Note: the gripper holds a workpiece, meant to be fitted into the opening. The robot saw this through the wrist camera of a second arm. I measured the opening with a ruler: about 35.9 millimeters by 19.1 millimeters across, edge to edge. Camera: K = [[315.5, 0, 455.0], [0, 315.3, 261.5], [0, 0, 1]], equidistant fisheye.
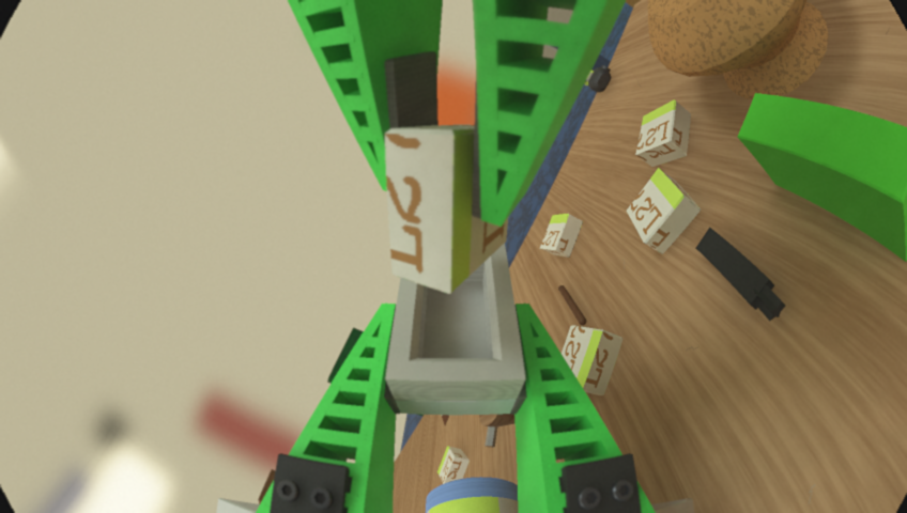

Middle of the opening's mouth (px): [455, 299]
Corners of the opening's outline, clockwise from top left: [425, 256], [485, 256], [494, 354], [416, 354]
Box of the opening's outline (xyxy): [416, 256, 494, 354]
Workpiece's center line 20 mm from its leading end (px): [457, 183]
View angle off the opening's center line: 39.4 deg
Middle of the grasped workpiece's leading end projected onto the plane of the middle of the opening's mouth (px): [455, 290]
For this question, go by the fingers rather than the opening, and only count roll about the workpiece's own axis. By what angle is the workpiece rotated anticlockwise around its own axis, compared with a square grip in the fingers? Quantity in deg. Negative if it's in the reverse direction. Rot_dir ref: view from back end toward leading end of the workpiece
-0.9
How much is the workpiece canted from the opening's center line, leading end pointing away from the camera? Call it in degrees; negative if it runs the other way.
-16.9
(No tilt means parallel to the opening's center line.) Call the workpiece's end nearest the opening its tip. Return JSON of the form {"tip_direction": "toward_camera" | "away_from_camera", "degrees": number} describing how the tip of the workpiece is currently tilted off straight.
{"tip_direction": "toward_camera", "degrees": 16.9}
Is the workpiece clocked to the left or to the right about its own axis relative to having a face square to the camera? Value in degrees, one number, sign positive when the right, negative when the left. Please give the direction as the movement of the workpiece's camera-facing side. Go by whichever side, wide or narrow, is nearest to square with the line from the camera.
-28.3
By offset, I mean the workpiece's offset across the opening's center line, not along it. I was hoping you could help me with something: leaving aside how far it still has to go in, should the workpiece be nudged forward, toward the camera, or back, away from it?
forward
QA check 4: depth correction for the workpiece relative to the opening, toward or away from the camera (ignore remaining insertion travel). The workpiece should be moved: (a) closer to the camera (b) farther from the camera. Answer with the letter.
a
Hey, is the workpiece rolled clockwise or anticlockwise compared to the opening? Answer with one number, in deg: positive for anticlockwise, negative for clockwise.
-29.2
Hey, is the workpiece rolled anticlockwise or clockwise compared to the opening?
Clockwise
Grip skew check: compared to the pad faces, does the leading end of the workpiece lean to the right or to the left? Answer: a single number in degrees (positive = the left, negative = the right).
-6.8
